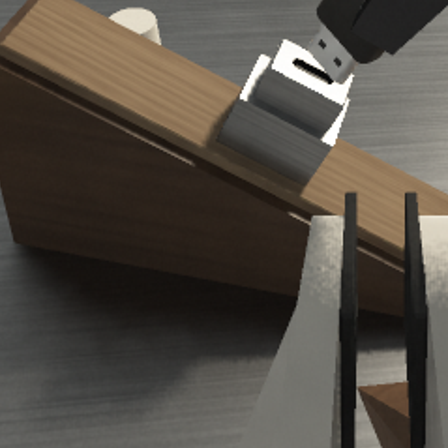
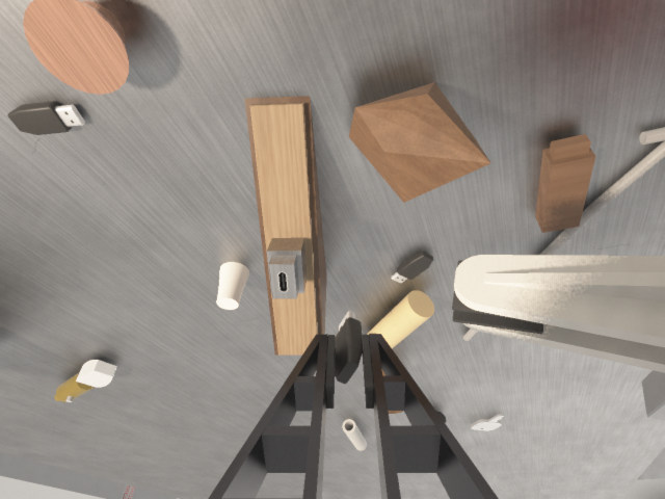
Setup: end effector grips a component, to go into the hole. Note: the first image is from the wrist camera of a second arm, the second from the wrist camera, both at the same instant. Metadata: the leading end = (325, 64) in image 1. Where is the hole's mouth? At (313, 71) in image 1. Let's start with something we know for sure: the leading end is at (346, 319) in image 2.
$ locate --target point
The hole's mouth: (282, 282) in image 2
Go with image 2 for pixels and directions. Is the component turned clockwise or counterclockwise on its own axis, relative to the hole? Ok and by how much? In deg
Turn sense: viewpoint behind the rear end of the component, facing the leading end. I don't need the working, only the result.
Clockwise, 30.0 degrees
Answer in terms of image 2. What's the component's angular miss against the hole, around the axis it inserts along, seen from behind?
30.0 degrees clockwise
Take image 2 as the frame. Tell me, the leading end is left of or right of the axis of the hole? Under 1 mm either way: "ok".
Right
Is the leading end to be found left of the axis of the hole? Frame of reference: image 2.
No
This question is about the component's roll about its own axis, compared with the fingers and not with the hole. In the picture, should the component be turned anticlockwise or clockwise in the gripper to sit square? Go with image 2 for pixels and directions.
anticlockwise
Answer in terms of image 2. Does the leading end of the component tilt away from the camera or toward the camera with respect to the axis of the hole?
Away
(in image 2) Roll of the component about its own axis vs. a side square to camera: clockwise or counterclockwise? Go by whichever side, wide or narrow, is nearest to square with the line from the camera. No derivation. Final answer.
Clockwise
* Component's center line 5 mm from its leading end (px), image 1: (340, 43)
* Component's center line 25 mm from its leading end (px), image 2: (347, 369)
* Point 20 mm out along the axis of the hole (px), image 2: (274, 310)
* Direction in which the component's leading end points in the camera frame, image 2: [0.03, -0.38, 0.92]
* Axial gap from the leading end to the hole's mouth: 23.3 mm
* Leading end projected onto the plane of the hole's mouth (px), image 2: (346, 285)
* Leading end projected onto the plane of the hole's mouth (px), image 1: (267, 157)
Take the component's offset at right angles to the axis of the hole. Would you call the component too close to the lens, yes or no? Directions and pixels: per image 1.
Yes
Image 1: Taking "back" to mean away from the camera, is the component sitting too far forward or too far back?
too far forward
